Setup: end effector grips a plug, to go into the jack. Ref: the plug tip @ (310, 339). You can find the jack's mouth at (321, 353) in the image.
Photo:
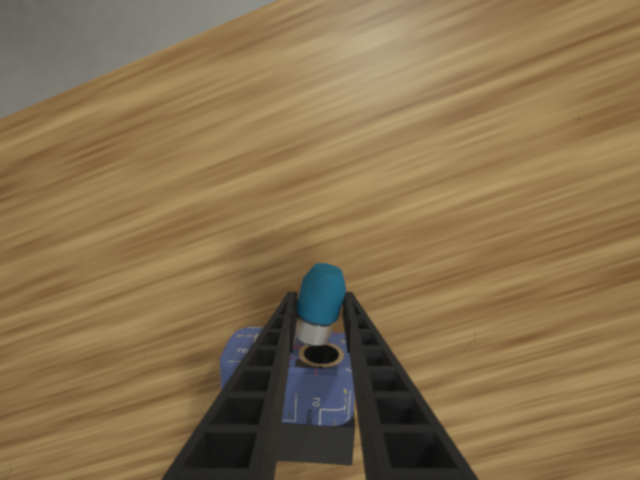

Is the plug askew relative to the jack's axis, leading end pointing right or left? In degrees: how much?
Left, 11°
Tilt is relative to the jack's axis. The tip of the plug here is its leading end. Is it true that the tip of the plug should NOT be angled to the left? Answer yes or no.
yes
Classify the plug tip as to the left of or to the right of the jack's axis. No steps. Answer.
Left
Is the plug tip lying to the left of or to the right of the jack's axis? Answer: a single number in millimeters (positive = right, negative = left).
-5.3
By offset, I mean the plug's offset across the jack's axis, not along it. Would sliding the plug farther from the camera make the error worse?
No
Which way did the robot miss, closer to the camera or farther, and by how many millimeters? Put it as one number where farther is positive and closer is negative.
-2.5 mm
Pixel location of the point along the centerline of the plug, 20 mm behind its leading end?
(320, 300)
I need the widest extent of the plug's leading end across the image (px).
25 px
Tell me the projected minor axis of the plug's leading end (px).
13 px
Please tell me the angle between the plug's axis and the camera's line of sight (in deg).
59°
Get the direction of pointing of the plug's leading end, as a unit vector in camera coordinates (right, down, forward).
[-0.23, 0.93, 0.29]
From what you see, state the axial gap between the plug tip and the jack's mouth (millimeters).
8.9 mm
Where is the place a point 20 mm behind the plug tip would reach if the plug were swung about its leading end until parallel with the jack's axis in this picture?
(311, 298)
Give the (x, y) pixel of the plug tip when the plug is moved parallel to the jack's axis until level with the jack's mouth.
(309, 356)
